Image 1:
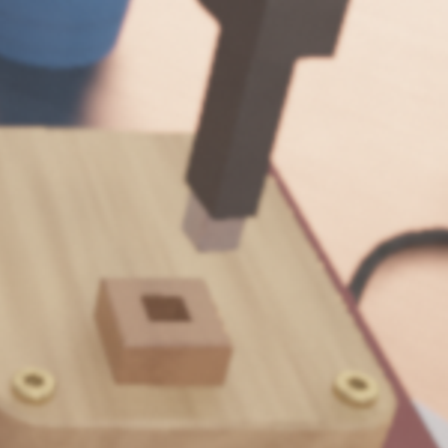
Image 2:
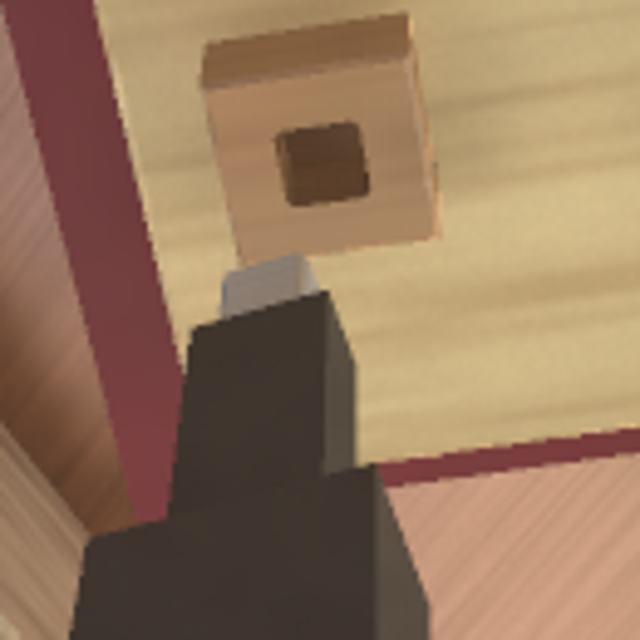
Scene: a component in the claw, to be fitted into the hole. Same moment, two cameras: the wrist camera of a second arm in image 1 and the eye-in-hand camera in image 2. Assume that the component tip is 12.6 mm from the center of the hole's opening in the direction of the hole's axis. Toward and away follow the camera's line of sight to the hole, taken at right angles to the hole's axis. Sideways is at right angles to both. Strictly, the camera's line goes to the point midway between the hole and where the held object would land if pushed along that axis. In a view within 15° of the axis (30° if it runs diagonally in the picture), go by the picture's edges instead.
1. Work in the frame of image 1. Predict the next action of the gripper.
Twist the component 8 deg clockwise, as seen from its rear end. Move the component 3.0 mm left and 2.0 mm to the far side. Then guide it straight in.

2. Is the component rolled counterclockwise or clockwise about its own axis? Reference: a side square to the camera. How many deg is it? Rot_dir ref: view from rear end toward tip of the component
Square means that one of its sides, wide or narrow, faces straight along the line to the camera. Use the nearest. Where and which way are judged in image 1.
Hard to tell from this view: probably between 22 deg counterclockwise and 49 deg counterclockwise. I'd look again from closer, or from another side.
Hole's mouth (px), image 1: (165, 308)
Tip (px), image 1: (209, 239)
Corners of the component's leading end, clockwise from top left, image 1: (178, 228), (221, 225), (240, 251), (197, 254)
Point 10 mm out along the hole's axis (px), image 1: (181, 242)
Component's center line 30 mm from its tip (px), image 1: (266, 4)
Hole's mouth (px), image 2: (322, 165)
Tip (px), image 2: (277, 297)
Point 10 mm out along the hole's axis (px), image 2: (320, 239)
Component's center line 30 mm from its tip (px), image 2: (257, 606)
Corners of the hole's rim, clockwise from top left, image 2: (272, 132), (358, 119), (372, 196), (288, 209)
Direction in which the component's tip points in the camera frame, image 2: [0.01, -0.49, 0.87]
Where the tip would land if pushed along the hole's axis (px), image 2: (283, 199)
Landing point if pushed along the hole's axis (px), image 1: (188, 324)

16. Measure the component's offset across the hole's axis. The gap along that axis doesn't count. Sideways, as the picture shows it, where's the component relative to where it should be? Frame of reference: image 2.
Too far left

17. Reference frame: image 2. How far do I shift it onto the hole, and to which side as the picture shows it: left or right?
2.4 mm to the right
